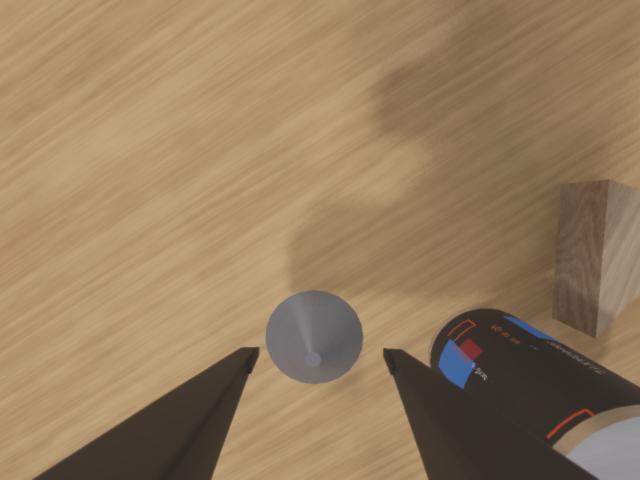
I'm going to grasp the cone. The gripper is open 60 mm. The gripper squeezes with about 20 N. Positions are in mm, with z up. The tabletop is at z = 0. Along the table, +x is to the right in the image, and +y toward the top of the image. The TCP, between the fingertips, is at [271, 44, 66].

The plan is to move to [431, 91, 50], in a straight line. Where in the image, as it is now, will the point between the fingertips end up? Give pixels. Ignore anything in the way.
[628, 250]

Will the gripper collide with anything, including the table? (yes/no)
no

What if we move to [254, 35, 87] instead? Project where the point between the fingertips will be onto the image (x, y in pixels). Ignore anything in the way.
[279, 395]

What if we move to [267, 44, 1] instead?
[315, 306]

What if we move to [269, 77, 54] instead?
[317, 277]

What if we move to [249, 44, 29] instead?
[284, 321]

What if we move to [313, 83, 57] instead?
[405, 268]

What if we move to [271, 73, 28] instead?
[321, 273]

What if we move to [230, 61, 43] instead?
[247, 302]
